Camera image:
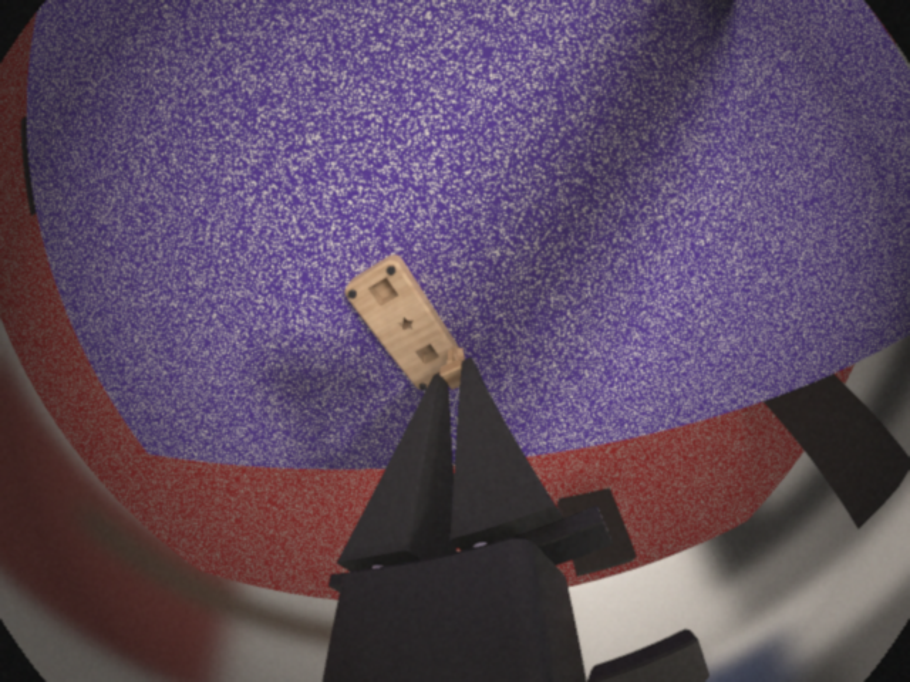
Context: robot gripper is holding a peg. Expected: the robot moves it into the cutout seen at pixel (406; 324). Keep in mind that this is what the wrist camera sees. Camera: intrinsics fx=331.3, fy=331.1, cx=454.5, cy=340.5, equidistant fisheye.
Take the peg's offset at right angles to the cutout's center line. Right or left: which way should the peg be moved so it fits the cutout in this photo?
left

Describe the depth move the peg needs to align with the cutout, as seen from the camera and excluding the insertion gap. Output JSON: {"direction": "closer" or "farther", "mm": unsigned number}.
{"direction": "closer", "mm": 17.3}

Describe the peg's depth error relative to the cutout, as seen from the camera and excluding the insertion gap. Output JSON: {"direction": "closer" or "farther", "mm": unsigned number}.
{"direction": "farther", "mm": 17.3}

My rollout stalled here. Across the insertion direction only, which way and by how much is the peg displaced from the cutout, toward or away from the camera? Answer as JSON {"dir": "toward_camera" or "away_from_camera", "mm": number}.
{"dir": "away_from_camera", "mm": 17.3}
